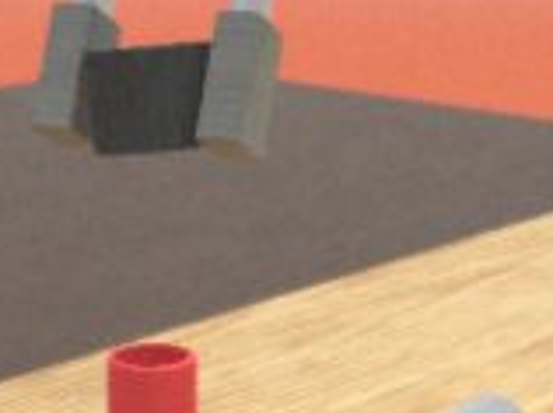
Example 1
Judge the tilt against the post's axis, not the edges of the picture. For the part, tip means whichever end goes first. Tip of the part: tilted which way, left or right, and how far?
4.6° to the right
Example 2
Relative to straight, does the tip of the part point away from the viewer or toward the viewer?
toward
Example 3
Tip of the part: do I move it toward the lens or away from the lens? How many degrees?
Away from the lens, 7.2°
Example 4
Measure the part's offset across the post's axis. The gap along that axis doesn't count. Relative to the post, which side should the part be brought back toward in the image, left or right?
Left
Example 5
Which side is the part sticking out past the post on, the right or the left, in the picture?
right
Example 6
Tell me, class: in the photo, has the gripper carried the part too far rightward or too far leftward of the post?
It has carried it too far rightward.
